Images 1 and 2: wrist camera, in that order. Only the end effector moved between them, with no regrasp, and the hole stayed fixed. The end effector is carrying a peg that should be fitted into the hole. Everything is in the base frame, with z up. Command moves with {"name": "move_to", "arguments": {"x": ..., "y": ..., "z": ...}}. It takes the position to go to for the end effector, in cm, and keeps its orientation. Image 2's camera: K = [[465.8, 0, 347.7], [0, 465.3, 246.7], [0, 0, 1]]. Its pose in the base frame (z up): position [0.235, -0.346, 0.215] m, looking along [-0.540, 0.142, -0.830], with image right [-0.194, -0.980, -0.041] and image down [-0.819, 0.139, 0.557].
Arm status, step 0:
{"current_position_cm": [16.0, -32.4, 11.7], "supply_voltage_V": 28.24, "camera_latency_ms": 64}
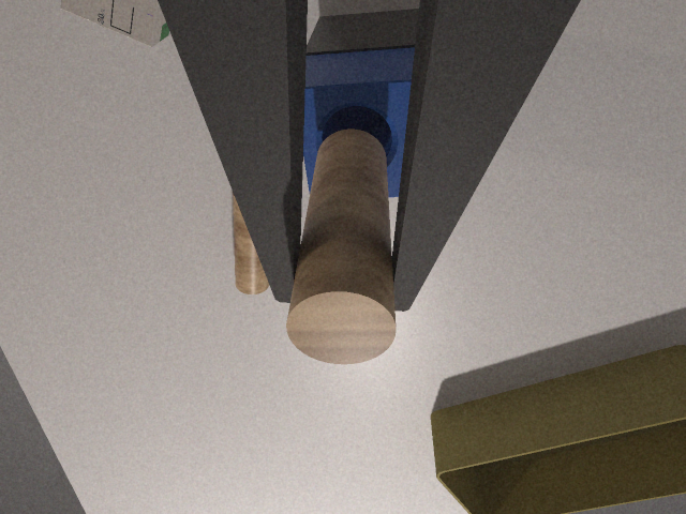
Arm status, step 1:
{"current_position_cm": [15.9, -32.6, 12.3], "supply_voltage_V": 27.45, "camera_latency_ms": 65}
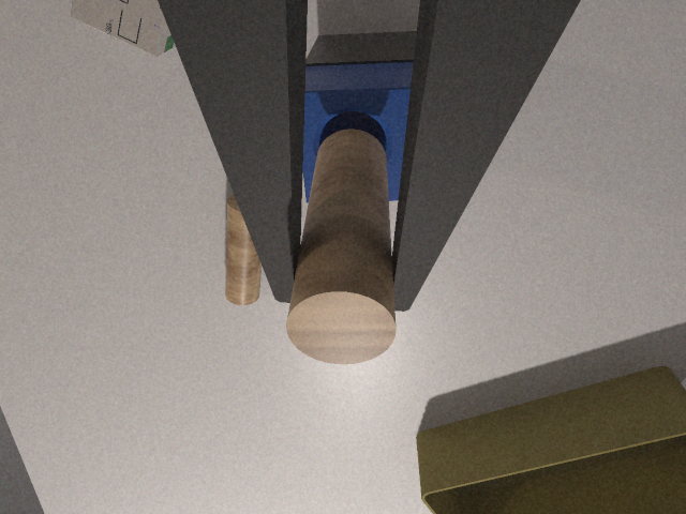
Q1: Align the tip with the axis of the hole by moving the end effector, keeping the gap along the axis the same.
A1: {"name": "move_to", "arguments": {"x": 15.9, "y": -32.6, "z": 12.3}}
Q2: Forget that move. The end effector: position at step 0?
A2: [16.0, -32.4, 11.7]
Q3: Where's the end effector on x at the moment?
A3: 15.9 cm
